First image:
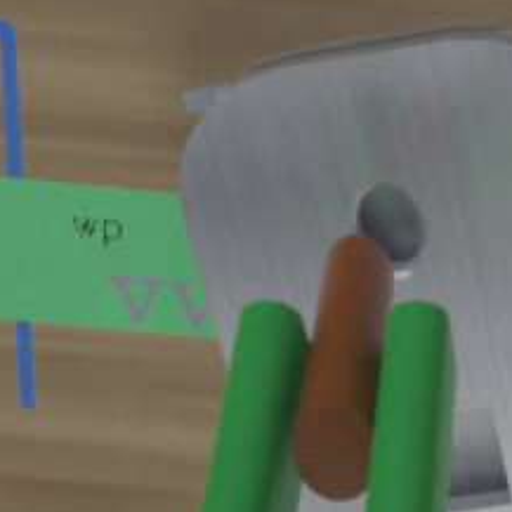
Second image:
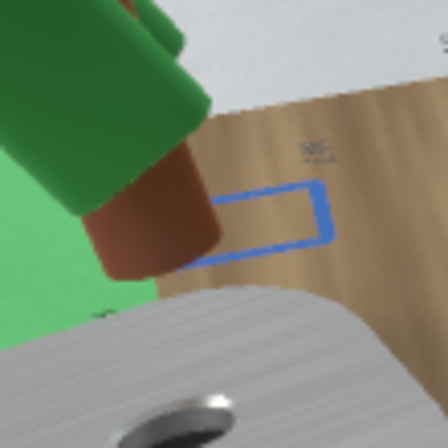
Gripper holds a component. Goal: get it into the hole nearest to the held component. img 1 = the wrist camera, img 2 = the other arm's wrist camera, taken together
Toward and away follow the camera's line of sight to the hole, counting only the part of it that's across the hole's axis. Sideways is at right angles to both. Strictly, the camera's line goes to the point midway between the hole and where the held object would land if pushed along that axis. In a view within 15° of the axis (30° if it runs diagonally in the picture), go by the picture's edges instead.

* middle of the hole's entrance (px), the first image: [389, 231]
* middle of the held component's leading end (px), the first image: [358, 278]
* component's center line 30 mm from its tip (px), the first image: [337, 449]
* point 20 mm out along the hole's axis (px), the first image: [365, 298]
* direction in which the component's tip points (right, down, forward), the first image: [-0.08, -0.49, 0.87]
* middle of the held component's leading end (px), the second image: [163, 250]
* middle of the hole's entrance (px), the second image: [175, 428]
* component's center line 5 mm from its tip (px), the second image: [146, 211]
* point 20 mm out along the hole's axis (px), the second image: [137, 261]
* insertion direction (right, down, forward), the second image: [0.06, 0.86, 0.51]
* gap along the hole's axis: 20.2 mm
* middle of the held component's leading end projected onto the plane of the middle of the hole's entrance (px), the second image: [200, 418]
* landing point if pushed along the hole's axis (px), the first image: [383, 212]
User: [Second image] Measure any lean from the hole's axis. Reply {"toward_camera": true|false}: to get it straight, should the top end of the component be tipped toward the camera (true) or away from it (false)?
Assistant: {"toward_camera": false}
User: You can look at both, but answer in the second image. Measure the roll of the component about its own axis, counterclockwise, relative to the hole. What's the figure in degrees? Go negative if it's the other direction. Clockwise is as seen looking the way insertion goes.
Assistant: -9.7
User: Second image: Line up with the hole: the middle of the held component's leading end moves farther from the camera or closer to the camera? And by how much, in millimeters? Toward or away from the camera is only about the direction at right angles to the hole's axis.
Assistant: closer, 0.7 mm
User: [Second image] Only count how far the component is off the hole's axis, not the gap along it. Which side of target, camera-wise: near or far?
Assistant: Far.
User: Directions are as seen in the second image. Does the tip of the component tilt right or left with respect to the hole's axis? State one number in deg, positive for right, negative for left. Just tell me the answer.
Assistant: +8.6
